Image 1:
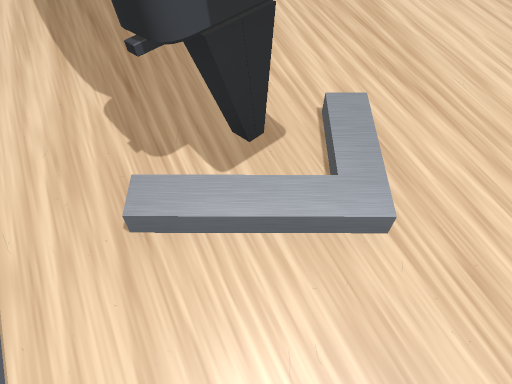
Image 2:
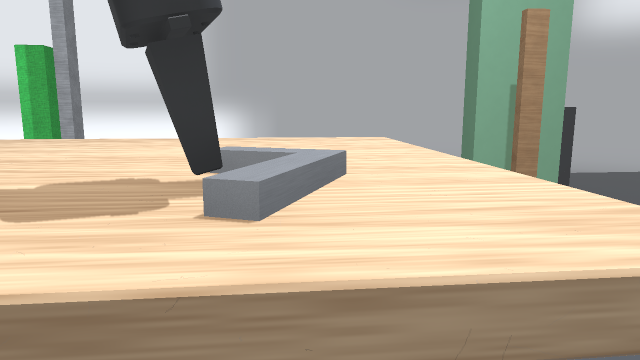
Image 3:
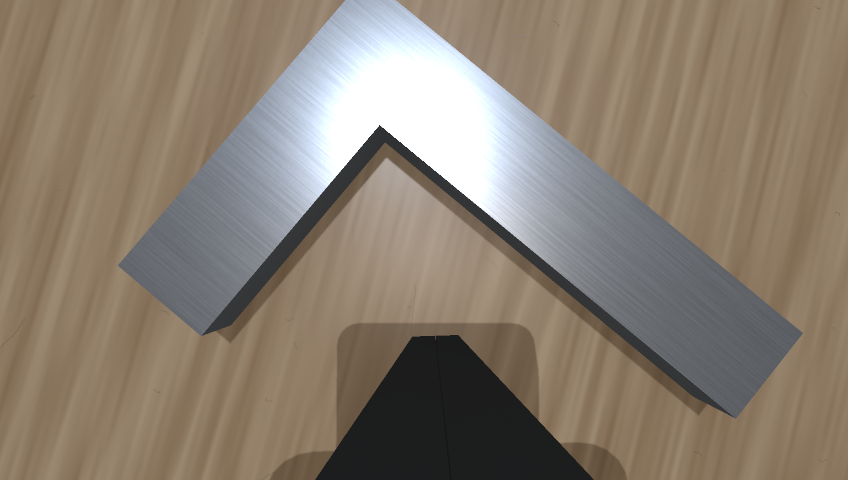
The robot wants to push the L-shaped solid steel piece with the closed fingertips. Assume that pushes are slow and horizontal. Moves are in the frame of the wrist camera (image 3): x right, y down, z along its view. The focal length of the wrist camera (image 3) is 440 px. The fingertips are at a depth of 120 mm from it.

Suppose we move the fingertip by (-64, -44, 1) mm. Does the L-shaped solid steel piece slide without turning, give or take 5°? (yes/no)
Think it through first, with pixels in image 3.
The push goes from (435, 364) to (204, 202).
In image 3, it goes mostly left.
The center of mass is at (448, 198).
The push's line passes below the center of mass.
Pushing left, below the center of mass, turns it clockwise.
Answer: no
